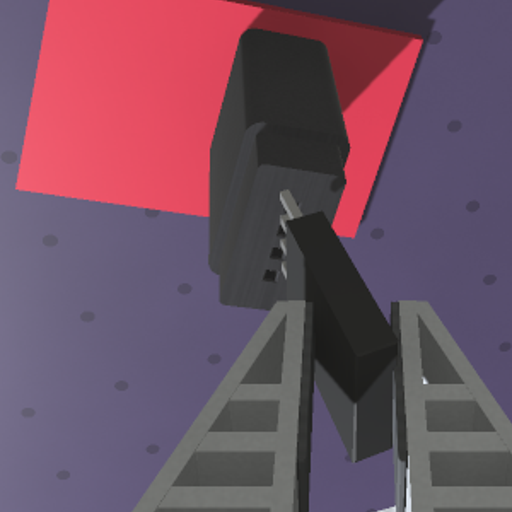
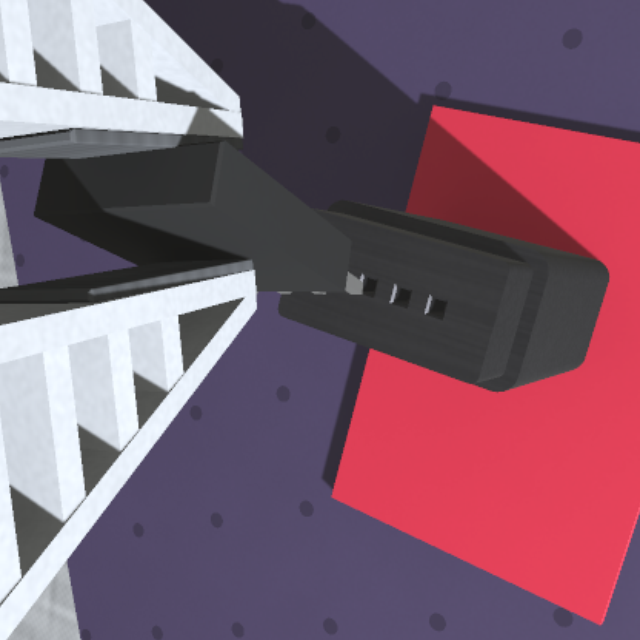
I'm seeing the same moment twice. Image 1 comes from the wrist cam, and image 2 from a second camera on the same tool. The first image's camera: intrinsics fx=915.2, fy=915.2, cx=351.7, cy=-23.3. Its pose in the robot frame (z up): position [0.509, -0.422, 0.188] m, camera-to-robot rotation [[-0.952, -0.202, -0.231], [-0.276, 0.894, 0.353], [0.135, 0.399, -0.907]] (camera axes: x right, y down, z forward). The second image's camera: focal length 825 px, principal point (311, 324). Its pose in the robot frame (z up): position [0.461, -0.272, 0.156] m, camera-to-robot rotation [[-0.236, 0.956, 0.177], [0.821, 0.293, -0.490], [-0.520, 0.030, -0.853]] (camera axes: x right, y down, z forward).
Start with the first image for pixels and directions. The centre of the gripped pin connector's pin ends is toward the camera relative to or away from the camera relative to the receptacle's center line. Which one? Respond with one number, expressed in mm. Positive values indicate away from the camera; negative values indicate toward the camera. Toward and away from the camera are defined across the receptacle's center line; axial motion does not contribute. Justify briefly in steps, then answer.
The first image: tip at (284, 230), receptacle at (281, 242)
The second image: tip at (303, 288), receptacle at (384, 291)
Let g be the gap along the axis, d the offset away from the first image's camera, and s the offset to the right in the first image
s ≈ 0.8 mm
In the first image it looks -1.9 mm out along the axis: 0.64 g + 0.77 d = -1.9
In the second image it looks 10.4 mm out along the axis: 0.44 g - 0.89 d + 0.06 s = 10.4
Solving: g = 6.9 mm, d = -8.2 mm
=> -8.2

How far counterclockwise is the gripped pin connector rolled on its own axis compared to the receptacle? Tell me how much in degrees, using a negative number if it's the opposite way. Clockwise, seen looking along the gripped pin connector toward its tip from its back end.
16

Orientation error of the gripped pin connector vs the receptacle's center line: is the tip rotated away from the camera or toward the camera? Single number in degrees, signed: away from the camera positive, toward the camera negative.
-4

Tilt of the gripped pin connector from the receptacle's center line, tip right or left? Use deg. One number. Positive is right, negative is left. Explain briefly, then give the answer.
Tip at (284, 230)
30 mm back along its center line: (356, 369)
If it were straight, that would be at (300, 372)
The difference has a component of 57.4 px right
At about 7.26 px/mm, that's 57.4 / 7.26 = 7.9 mm
Its back end leans asin(7.9 / 30) = 15° that way, so its tip points left
=> -15
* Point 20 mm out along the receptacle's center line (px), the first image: (290, 326)
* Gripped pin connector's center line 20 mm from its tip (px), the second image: (218, 237)
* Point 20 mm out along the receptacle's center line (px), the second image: (303, 290)
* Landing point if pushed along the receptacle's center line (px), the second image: (330, 288)
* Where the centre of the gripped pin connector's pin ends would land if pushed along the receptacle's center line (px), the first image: (282, 204)
